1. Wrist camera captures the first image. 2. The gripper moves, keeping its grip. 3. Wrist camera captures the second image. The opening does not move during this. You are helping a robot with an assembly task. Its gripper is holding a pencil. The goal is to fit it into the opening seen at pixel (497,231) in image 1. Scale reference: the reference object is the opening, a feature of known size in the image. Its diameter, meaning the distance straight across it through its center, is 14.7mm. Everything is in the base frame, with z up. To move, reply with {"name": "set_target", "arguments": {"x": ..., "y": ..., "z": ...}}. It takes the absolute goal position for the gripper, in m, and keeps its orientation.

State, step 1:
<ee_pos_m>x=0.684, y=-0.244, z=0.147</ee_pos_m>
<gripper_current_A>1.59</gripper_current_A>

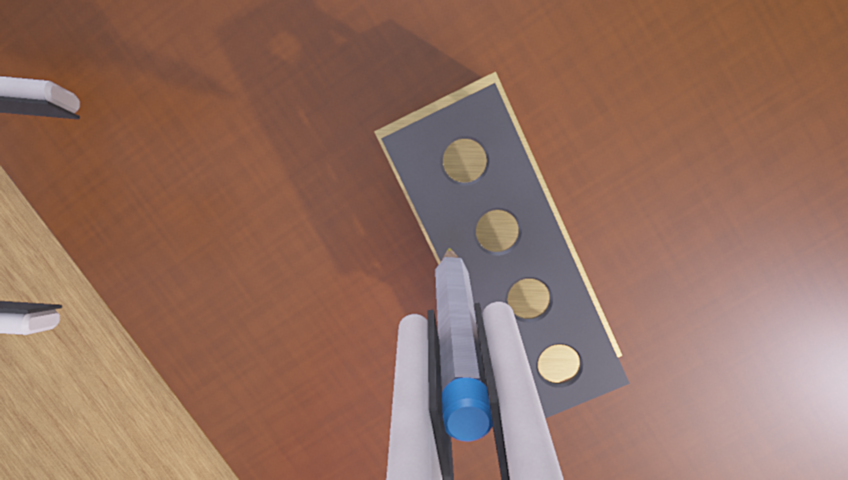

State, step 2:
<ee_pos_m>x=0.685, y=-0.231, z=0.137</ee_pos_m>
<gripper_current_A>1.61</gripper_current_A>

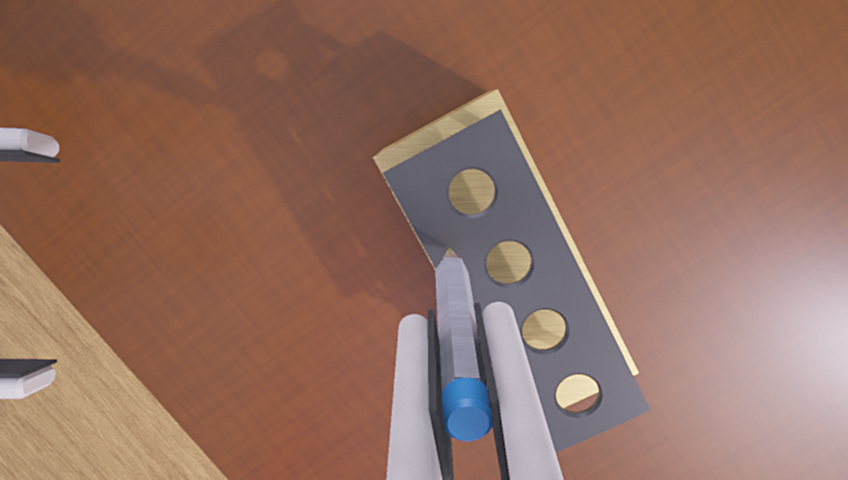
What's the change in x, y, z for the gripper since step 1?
x=0.001, y=0.013, z=-0.010
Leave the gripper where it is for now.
{"name": "set_target", "arguments": {"x": 0.685, "y": -0.231, "z": 0.137}}
